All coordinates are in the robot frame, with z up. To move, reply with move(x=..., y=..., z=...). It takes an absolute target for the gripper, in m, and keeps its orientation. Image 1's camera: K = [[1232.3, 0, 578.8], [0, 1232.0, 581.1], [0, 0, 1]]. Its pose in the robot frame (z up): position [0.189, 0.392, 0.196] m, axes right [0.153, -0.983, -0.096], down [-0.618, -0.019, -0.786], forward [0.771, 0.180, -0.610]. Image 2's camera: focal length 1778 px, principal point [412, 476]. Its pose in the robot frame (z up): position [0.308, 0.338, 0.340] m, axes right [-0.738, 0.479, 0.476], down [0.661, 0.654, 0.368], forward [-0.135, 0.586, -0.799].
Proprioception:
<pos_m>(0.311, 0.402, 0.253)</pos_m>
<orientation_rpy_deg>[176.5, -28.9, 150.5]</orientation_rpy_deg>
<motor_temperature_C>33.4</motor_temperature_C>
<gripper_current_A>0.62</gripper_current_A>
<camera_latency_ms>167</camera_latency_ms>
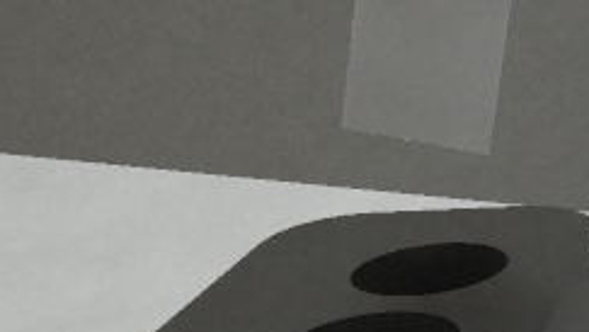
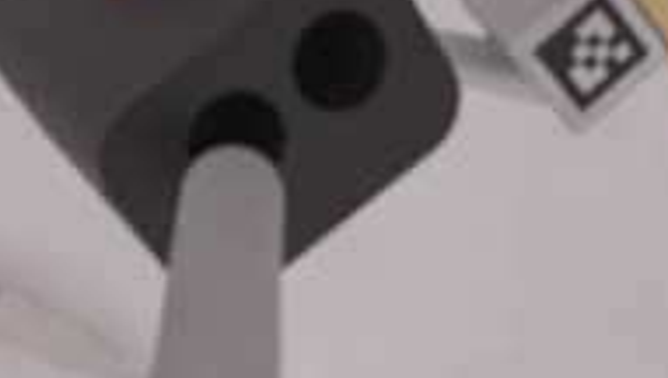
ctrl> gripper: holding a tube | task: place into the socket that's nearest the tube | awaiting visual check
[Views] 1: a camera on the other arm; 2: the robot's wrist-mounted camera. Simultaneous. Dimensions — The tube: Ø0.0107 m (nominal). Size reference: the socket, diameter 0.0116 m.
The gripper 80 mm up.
move(x=0.311, y=0.402, z=0.333)
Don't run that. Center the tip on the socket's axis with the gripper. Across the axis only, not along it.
move(x=0.306, y=0.401, z=0.253)
